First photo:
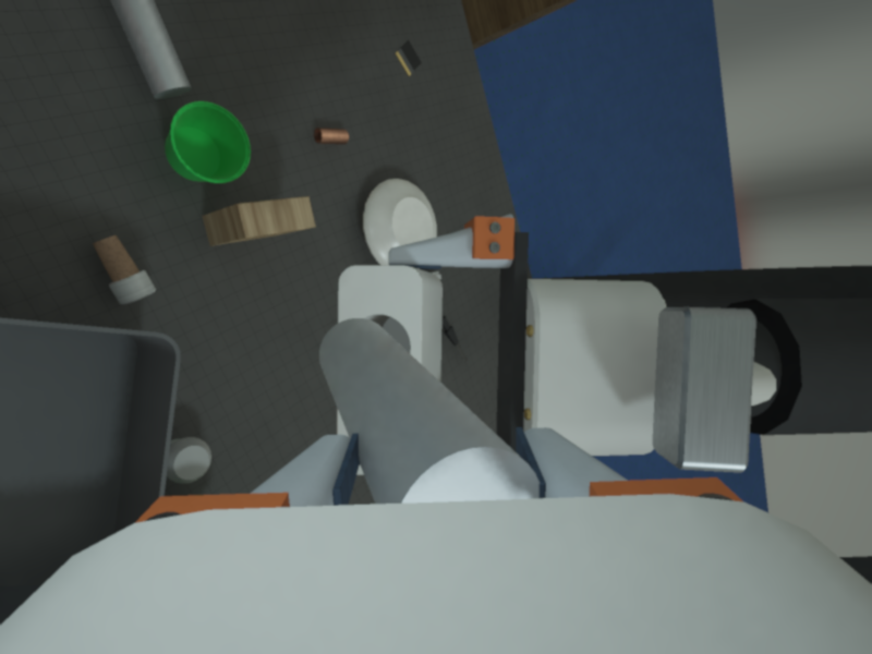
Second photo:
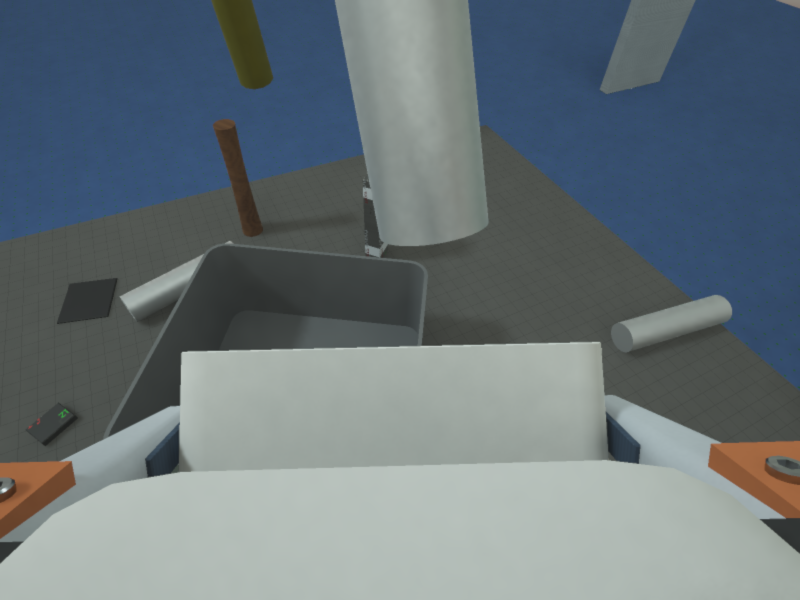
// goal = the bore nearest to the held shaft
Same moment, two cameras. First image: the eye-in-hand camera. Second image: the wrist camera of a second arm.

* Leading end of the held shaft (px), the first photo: x=356, y=353
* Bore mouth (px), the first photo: x=378, y=346
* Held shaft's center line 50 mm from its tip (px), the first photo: x=391, y=404
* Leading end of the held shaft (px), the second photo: x=433, y=228
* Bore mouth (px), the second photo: x=437, y=346
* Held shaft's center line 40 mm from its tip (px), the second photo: x=405, y=32
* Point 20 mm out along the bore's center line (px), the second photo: x=434, y=258
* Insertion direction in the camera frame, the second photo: [0.02, 0.99, -0.10]
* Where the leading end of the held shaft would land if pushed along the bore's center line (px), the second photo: x=437, y=346
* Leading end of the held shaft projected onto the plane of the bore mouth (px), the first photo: x=378, y=346
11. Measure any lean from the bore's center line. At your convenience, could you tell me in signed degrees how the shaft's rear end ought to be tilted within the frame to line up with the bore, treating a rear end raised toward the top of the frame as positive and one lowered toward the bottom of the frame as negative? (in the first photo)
+17°
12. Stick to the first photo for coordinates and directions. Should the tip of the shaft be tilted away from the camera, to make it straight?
No
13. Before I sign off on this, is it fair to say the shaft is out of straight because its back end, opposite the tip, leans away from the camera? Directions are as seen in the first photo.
No
